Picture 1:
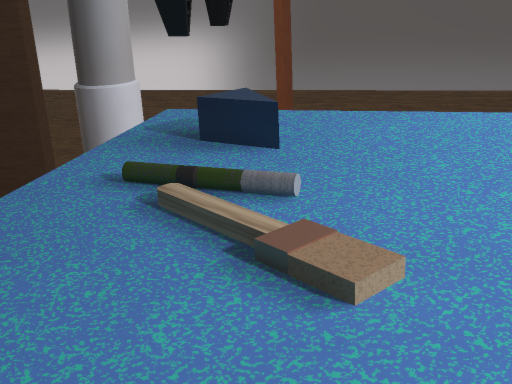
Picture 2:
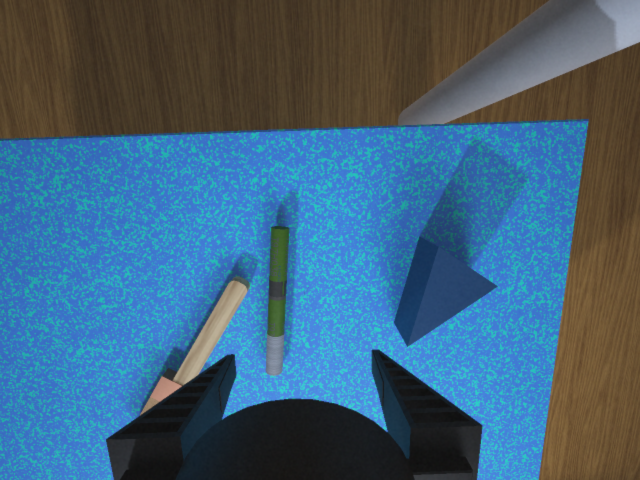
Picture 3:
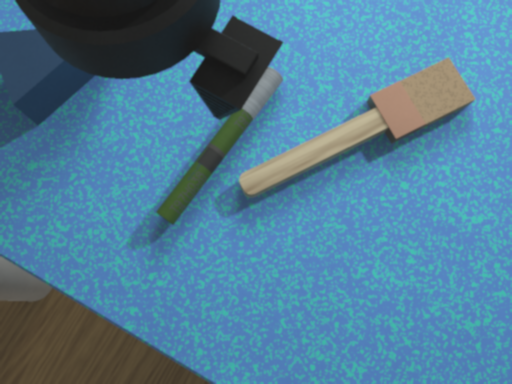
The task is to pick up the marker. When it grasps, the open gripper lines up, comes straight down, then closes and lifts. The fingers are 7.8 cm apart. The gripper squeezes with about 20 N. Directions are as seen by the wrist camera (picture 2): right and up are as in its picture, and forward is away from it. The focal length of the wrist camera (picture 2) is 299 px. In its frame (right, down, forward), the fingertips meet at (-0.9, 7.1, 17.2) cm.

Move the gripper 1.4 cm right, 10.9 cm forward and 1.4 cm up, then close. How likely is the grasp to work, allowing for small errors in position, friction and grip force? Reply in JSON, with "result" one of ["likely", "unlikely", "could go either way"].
{"result": "unlikely"}

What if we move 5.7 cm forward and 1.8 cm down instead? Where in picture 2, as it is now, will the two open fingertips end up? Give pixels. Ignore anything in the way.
(256, 357) and (358, 354)

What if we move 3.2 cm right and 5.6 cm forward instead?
(298, 334) and (400, 330)
